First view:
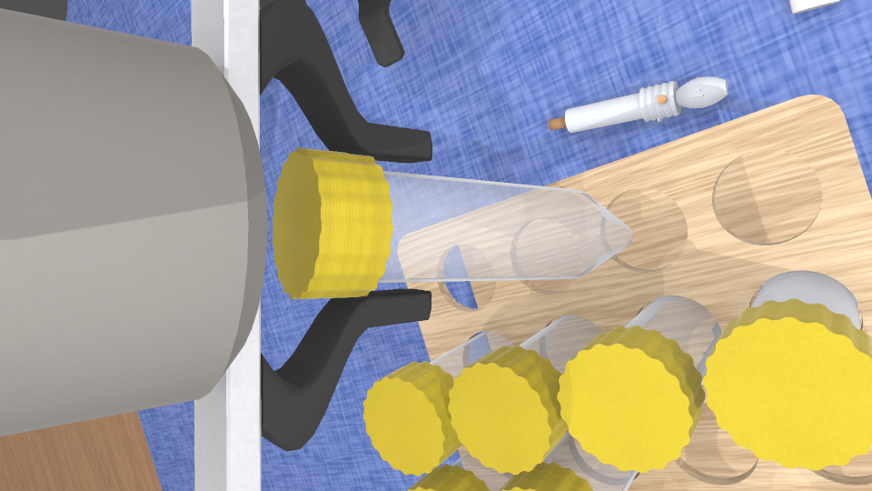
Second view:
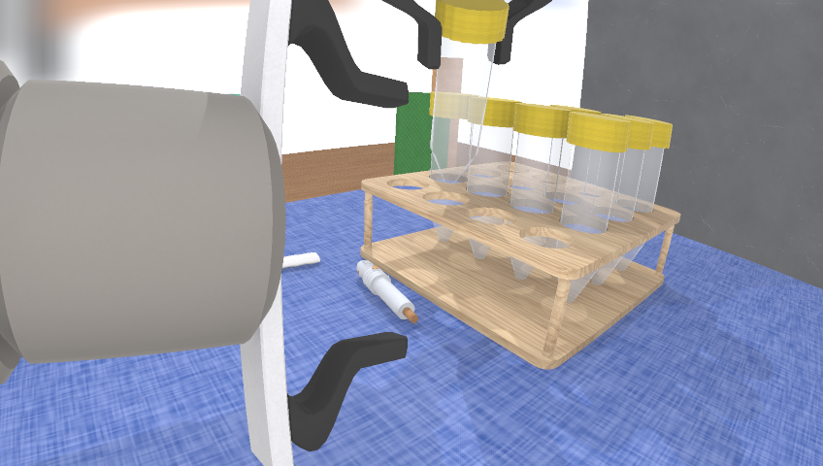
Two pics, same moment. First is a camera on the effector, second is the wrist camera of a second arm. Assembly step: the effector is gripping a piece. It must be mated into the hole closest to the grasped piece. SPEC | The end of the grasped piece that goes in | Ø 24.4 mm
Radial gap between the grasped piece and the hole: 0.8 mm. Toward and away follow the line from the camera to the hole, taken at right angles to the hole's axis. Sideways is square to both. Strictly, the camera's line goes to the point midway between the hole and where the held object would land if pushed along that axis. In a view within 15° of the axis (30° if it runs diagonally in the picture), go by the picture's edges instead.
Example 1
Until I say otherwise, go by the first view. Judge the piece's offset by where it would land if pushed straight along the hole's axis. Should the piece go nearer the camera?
Yes

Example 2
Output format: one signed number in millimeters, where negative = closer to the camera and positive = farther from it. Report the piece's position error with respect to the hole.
2.1

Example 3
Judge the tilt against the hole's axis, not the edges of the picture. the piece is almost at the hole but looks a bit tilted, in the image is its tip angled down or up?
its tip is angled down.

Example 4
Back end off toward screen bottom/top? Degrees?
Toward screen top, 19°

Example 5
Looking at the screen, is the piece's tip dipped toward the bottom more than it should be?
Yes

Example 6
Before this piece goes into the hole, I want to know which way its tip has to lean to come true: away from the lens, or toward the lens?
Away from the lens

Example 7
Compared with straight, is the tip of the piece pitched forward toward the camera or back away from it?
The tip is pitched forward toward the camera.

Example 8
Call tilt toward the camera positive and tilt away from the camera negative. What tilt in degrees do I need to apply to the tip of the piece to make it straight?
-17°
